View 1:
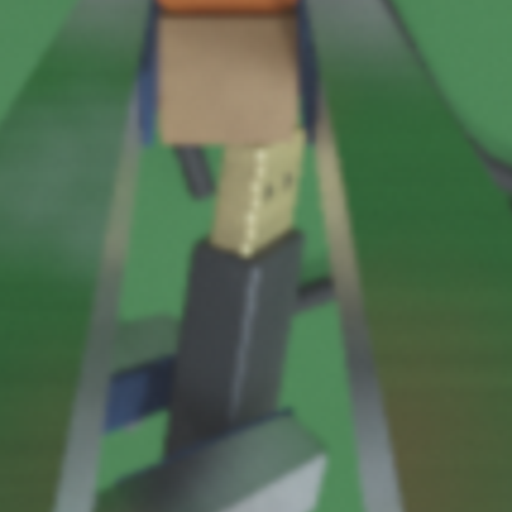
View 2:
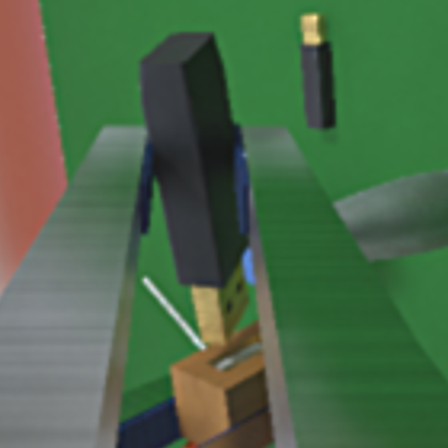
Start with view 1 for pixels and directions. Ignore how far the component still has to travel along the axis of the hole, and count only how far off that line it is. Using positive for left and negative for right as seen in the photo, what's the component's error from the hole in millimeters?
-4.2 mm

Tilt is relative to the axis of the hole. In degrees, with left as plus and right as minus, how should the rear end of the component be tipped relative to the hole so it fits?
-8.0°

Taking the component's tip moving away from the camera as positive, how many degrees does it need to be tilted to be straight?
-9.4°

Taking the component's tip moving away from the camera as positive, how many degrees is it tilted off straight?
9.4°

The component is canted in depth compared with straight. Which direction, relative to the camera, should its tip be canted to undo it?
Toward the camera
